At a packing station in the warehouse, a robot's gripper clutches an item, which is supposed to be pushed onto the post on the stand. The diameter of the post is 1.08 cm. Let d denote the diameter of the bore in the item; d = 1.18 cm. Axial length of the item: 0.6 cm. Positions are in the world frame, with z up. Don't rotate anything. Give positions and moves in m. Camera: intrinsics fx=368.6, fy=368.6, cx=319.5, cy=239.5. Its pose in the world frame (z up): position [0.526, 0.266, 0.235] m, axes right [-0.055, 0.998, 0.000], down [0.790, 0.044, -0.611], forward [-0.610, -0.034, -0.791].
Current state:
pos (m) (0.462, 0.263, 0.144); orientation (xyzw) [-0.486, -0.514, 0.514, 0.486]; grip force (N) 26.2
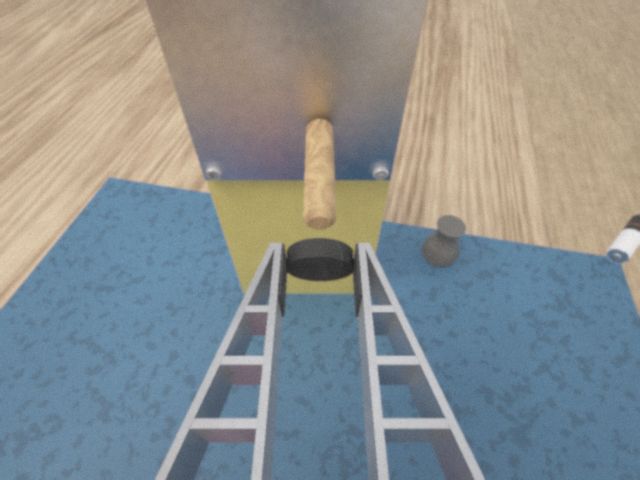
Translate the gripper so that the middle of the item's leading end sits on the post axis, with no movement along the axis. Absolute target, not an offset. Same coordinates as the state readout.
(0.462, 0.263, 0.144)

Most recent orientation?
[-0.486, -0.514, 0.514, 0.486]
